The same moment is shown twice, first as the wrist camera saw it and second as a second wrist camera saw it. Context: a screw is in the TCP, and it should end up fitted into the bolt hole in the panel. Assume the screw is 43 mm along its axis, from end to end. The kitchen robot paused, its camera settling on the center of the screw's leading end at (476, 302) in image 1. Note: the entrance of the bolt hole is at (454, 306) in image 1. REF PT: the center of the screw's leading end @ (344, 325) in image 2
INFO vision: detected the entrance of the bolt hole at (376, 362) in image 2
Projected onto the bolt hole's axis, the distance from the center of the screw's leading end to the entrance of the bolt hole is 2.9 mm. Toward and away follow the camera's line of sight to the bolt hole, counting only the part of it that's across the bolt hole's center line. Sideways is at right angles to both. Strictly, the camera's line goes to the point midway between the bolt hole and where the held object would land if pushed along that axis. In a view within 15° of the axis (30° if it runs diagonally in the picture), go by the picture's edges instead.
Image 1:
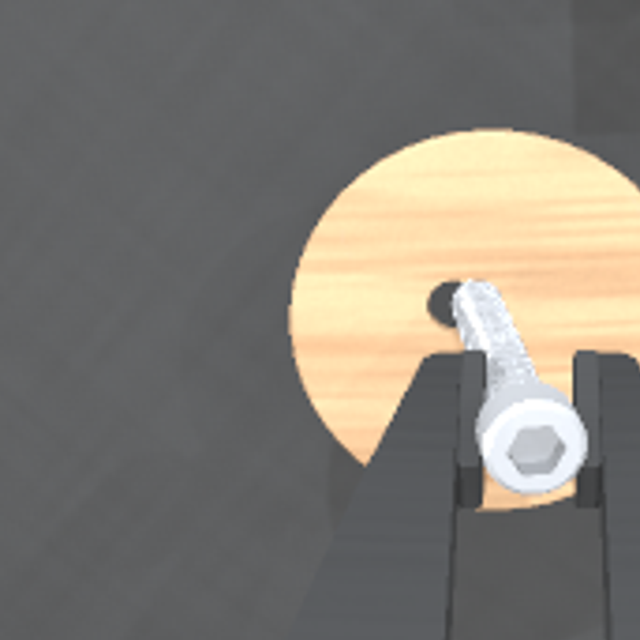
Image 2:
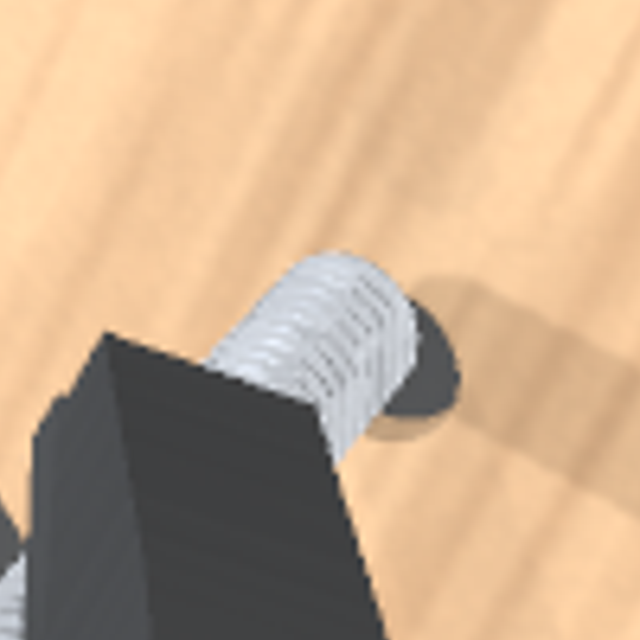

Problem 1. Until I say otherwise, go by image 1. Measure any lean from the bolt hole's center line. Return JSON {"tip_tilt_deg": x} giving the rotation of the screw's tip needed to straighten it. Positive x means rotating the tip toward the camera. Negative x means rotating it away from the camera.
{"tip_tilt_deg": 2}

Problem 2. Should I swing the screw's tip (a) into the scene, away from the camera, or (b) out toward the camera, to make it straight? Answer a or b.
b

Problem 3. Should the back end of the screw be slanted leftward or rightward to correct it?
It should be slanted leftward.

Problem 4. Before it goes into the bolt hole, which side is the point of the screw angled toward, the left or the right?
It's angled toward the left.

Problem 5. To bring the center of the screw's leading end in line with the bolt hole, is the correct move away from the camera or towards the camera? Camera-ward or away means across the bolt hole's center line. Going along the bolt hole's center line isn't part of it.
away

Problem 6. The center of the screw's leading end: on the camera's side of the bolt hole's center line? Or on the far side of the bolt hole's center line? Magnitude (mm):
camera's side, 2 mm

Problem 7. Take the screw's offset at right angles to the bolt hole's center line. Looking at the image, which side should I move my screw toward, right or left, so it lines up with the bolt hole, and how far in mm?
Left, 2 mm

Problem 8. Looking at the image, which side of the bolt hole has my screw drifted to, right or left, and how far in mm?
Right, 2 mm
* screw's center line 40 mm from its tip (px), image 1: (530, 435)
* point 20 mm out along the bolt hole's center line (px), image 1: (444, 368)
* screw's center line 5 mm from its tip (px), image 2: (301, 375)
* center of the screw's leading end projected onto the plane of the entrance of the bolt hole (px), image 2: (372, 288)
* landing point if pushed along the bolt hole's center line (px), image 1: (477, 294)

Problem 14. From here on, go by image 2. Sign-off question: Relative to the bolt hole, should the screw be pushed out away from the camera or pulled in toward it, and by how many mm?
Out away from the camera, 3 mm

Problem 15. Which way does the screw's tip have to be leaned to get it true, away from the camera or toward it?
Toward

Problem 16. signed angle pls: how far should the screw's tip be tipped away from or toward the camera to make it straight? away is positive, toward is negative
-9°
